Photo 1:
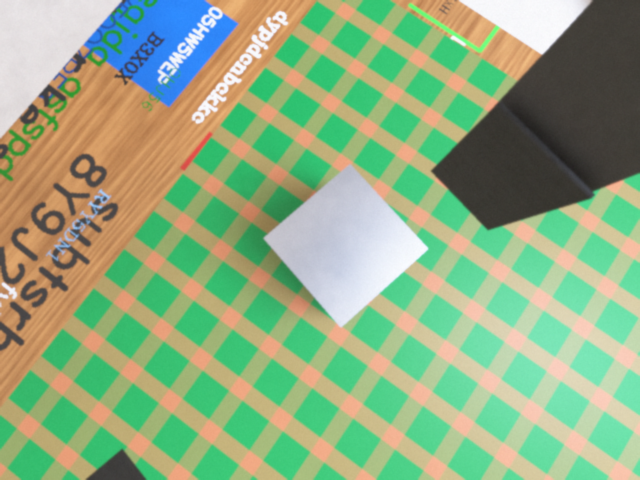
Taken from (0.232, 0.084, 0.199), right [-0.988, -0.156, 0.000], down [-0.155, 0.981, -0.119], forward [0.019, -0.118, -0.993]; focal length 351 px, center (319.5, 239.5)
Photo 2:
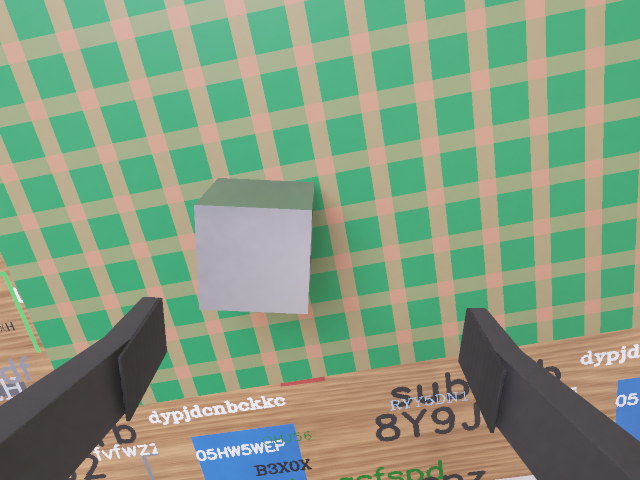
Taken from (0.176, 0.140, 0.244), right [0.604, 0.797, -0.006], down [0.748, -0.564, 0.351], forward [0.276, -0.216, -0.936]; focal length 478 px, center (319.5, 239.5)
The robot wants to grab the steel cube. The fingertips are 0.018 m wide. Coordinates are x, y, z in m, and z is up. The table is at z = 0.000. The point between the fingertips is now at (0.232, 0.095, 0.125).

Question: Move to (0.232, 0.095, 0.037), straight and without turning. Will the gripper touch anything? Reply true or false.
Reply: true
